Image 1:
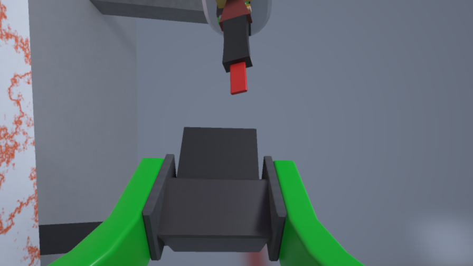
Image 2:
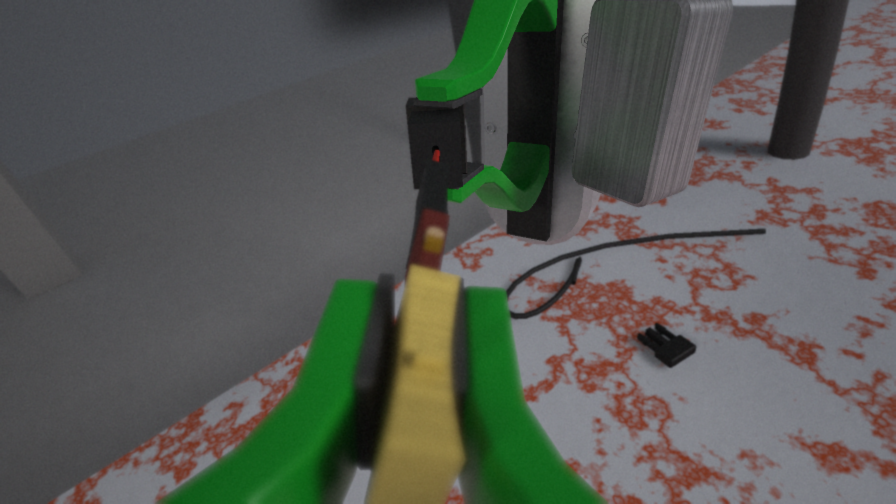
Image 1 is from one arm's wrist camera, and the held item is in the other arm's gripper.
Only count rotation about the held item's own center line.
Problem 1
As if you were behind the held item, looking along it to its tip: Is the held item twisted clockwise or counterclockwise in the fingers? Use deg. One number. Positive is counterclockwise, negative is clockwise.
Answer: -12
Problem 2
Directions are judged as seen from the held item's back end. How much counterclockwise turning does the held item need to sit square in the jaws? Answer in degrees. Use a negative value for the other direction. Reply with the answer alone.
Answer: 12
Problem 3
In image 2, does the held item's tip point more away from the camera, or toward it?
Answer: Away
